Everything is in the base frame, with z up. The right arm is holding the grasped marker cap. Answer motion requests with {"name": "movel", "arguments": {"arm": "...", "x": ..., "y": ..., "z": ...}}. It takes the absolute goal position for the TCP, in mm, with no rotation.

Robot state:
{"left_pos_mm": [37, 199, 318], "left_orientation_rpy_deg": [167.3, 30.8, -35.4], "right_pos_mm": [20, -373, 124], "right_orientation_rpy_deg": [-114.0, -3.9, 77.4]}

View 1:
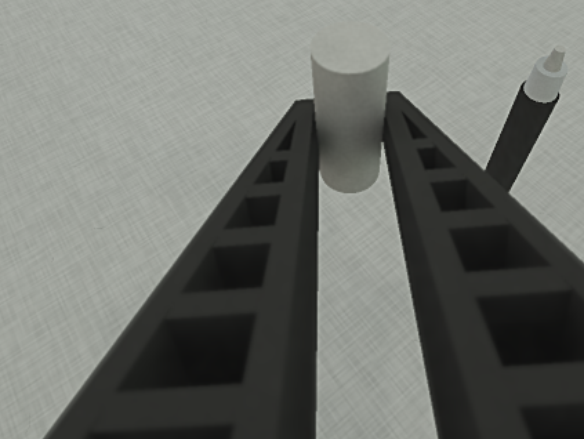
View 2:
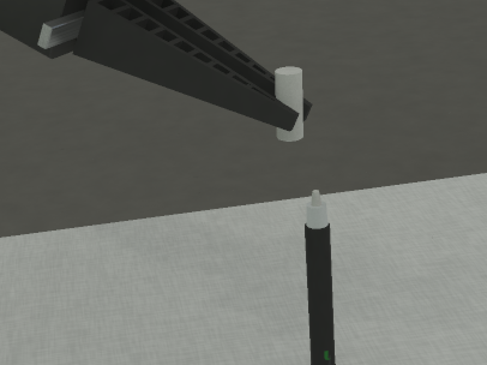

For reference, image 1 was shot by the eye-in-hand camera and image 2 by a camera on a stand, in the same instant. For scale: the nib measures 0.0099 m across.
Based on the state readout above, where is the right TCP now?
[20, -373, 124]
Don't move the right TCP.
{"name": "movel", "arguments": {"arm": "right", "x": 20, "y": -373, "z": 124}}
